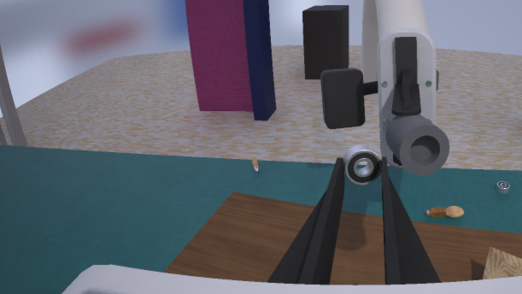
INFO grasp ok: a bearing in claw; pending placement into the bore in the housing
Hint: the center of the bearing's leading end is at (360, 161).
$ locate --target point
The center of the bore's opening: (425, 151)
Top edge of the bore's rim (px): (426, 135)
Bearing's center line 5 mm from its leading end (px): (362, 165)
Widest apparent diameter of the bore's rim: 32 px
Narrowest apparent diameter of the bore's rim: 28 px
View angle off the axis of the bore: 28°
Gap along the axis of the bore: 21 mm
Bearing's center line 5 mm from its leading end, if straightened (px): (362, 165)
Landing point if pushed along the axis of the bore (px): (353, 147)
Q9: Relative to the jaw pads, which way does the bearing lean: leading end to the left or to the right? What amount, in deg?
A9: Left, 12°
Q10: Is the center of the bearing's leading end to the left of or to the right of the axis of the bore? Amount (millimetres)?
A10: Left, 39 mm
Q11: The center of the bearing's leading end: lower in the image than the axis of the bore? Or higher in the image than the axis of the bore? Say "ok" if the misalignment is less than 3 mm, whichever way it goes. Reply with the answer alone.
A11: Higher
